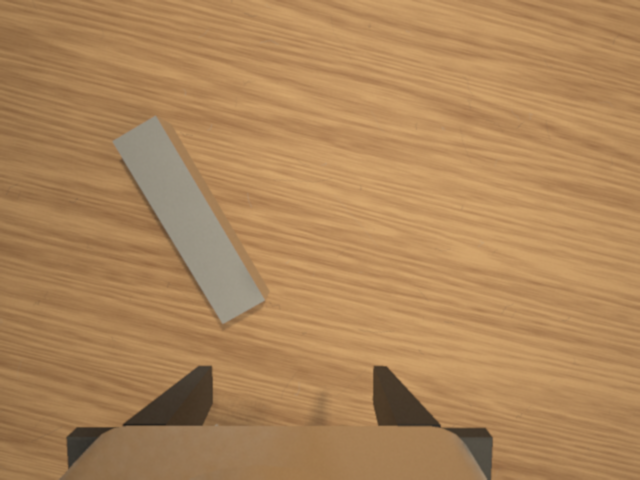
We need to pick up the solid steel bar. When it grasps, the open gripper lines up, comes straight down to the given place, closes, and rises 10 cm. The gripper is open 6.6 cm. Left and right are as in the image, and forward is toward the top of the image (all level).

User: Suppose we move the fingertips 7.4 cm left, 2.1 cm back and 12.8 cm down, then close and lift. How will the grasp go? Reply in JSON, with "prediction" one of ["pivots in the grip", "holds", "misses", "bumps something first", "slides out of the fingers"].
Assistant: {"prediction": "misses"}

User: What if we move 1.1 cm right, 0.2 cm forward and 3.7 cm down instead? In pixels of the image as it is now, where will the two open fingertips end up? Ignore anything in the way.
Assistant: [254, 347] and [385, 347]

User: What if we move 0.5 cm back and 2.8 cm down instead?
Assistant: [228, 367] and [365, 367]

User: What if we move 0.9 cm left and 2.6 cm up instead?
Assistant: [168, 416] and [357, 416]

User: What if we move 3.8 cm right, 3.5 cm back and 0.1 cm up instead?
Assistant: [305, 464] and [462, 464]
